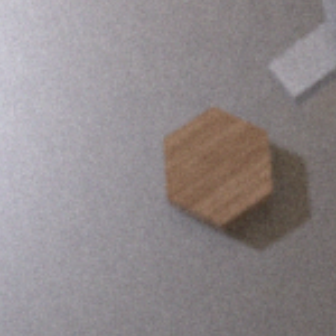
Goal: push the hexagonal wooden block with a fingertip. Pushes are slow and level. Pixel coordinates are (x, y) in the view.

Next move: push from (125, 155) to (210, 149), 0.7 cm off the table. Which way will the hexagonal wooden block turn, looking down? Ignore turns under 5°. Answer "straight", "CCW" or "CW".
CW
